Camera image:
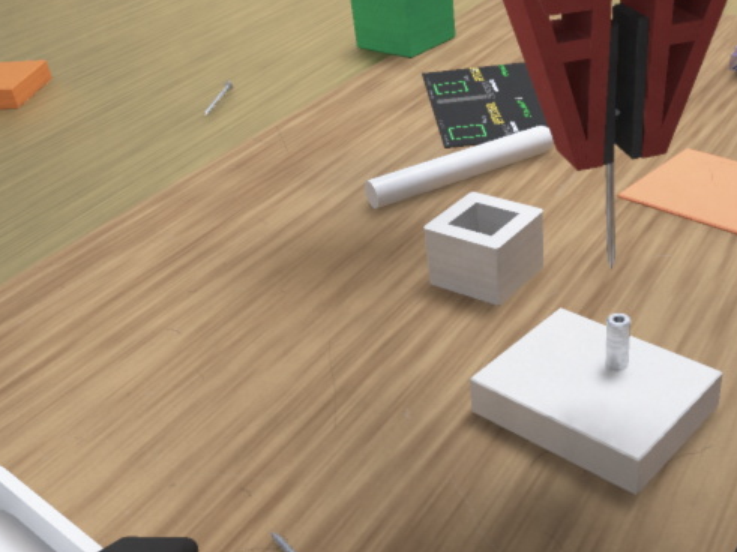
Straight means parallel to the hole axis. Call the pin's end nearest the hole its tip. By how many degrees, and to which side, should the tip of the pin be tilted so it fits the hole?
3° to the left
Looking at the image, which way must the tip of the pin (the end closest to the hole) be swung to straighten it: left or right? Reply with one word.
left
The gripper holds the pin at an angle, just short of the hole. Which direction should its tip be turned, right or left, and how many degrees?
Left, 3 degrees
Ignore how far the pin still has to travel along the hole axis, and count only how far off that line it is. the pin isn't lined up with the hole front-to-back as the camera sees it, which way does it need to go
back, away from the camera
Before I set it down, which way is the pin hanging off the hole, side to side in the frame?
Left
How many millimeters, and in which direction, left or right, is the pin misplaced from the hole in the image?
2.1 mm, left
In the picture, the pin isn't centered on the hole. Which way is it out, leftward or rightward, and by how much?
Leftward, 2.1 mm
